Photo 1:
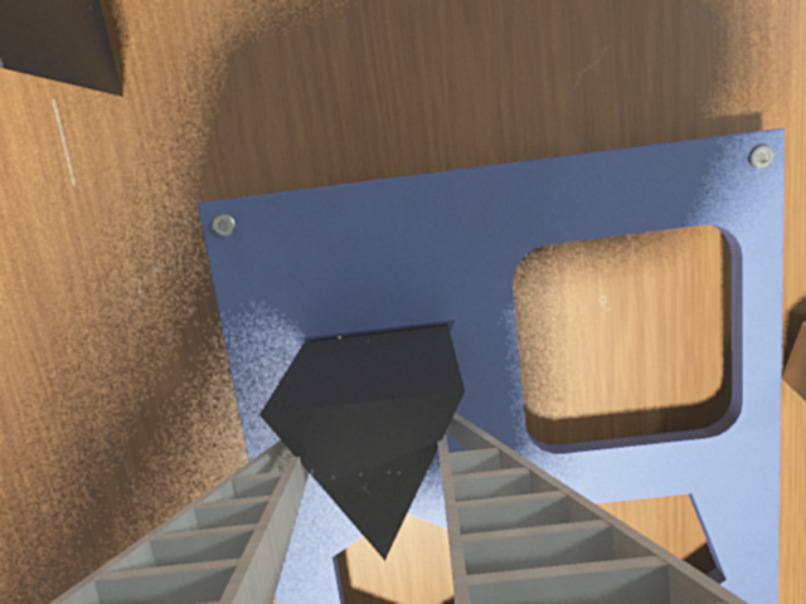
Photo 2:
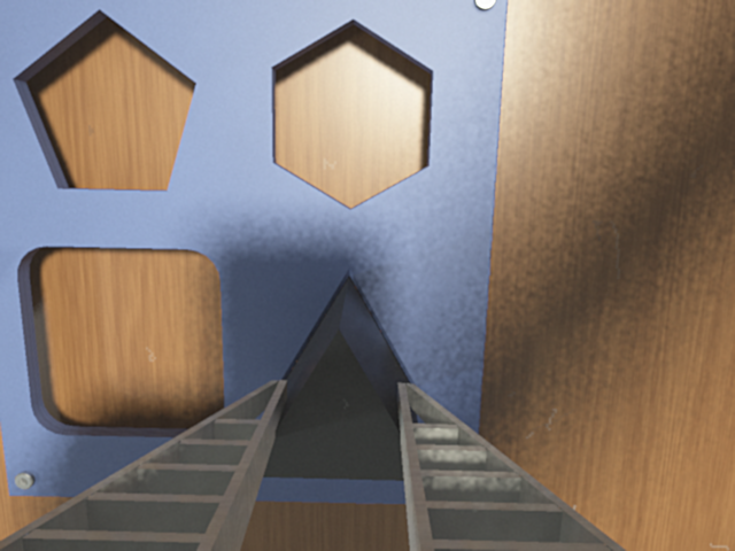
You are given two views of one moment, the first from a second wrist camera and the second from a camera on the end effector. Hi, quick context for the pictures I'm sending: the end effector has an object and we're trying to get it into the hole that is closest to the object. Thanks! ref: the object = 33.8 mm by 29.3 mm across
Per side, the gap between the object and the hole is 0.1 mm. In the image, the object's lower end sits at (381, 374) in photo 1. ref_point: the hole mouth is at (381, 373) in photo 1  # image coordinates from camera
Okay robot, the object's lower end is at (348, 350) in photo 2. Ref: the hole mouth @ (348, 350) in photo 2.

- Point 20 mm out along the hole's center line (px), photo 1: (376, 407)
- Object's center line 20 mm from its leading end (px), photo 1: (376, 406)
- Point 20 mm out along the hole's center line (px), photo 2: (344, 380)
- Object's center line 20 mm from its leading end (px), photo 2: (344, 382)
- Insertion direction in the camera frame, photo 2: [0.00, -0.20, 0.98]
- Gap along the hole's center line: 0.4 mm
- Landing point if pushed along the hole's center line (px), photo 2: (348, 350)
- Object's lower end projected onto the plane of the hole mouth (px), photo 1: (381, 373)

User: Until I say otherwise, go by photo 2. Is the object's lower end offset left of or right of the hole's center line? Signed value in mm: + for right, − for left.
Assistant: 0.0
